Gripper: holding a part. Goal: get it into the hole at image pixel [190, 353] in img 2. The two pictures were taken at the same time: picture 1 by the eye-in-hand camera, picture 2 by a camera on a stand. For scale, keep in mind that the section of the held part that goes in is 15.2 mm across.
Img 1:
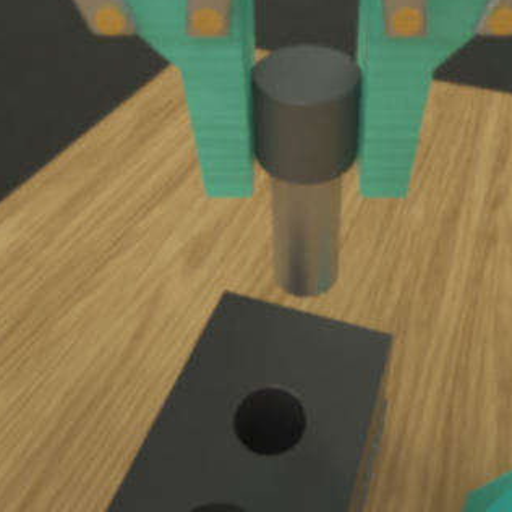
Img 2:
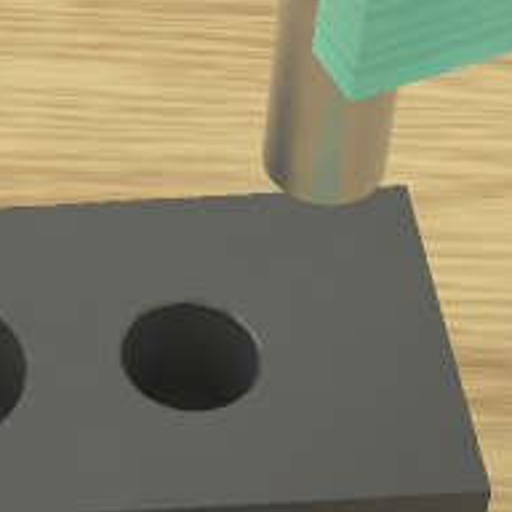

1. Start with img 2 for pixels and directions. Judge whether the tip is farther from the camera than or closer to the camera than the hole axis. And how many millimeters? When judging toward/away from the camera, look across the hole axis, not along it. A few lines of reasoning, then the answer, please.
Img 2: tip at x=322, y=169, hole at x=190, y=353
Img 1: tip at x=305, y=277, hole at x=270, y=418
Let g be the gap along the axis, d the offset away from img 2's camera, and s the offset to the right in img 2
s ≈ 14.3 mm
In img 2 it looks 24.2 mm out along the axis: 0.63 g + 0.78 d - 0.02 s = 24.2
In img 1 it looks 10.1 mm across the axis (right is positive): -0.8 d + 0.61 s = 10.1
Solving: g = 41.0 mm, d = -1.7 mm
=> 1.7 mm closer
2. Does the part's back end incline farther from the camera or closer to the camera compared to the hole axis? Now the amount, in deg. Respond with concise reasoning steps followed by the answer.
Tip at x=322, y=169
10 mm back along its center line: x=329, y=113
If it were straight, that would be at x=329, y=113
The difference has a component of 0.0 px closer to the camera
At about 5.9 px/mm, that's 0.0 / 5.9 = 0.0 mm
Its back end leans asin(0.0 / 10) = 0° that way
=> 0°
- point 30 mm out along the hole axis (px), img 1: x=266, y=347
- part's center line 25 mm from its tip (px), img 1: x=306, y=198
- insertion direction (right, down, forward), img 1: [0.00, 0.81, 0.59]
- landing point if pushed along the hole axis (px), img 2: x=295, y=379
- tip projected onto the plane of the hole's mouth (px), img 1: x=305, y=380
